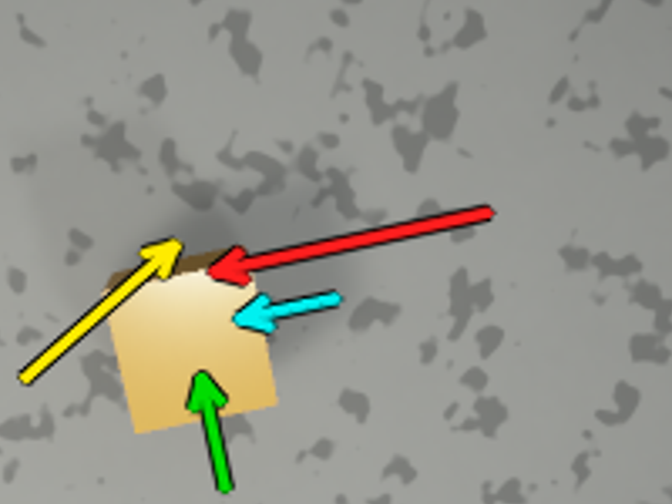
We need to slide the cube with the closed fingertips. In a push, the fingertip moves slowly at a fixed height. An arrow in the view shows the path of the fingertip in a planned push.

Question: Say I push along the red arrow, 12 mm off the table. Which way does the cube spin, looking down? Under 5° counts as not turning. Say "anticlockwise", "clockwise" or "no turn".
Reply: anticlockwise

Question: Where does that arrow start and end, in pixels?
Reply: From [487, 212] to [215, 271]
